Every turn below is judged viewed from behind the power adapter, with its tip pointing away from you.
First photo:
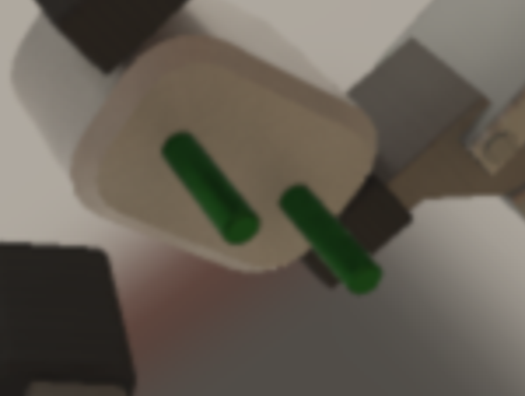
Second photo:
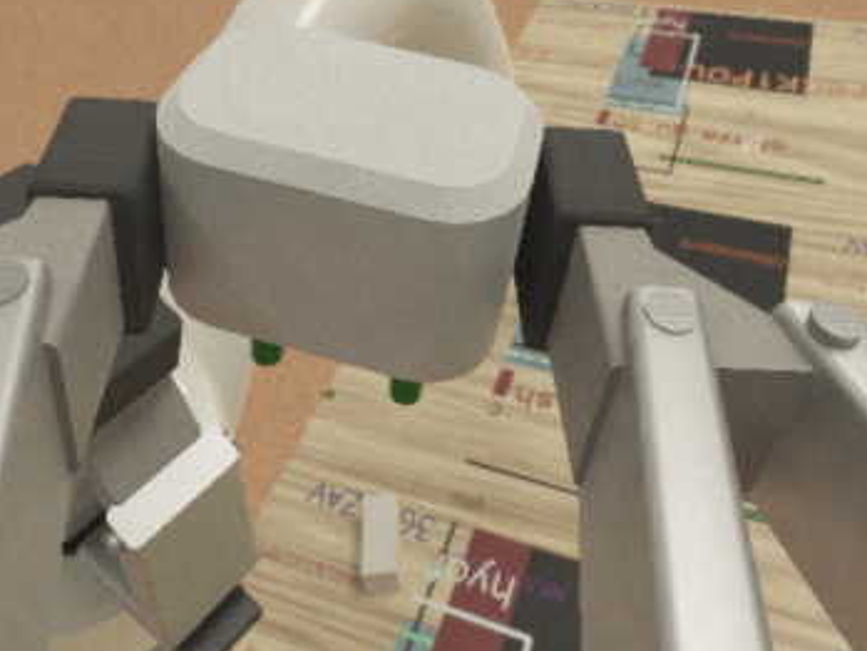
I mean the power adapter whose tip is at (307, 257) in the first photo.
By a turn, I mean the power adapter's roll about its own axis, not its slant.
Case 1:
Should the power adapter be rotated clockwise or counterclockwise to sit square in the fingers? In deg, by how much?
Counterclockwise, 16 degrees

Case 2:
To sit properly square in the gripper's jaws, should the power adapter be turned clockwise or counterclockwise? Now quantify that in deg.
Counterclockwise, 16 degrees

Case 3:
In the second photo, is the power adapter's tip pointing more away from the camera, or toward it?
Away
